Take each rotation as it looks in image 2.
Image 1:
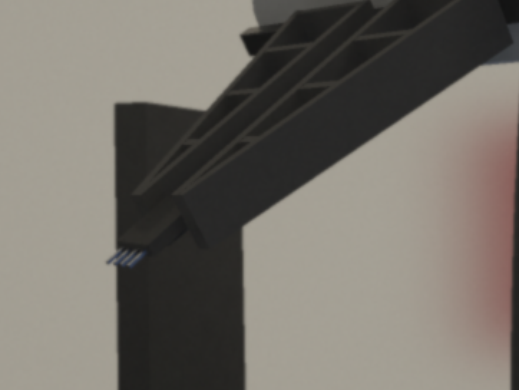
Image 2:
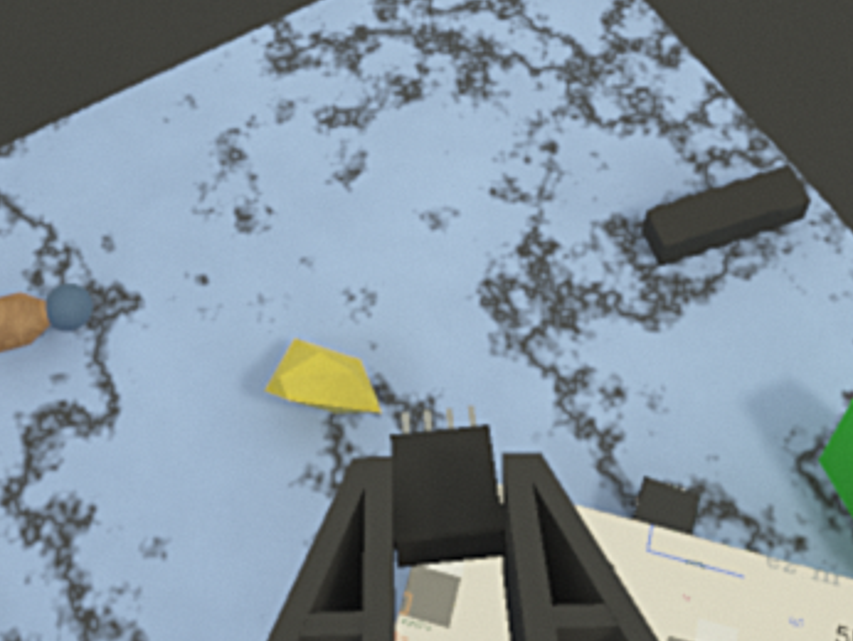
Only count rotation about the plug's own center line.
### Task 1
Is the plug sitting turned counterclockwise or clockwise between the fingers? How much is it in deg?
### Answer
Counterclockwise, 4 deg
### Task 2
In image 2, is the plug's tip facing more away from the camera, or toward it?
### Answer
Away
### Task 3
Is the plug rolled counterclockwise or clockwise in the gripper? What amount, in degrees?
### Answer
Counterclockwise, 4 deg
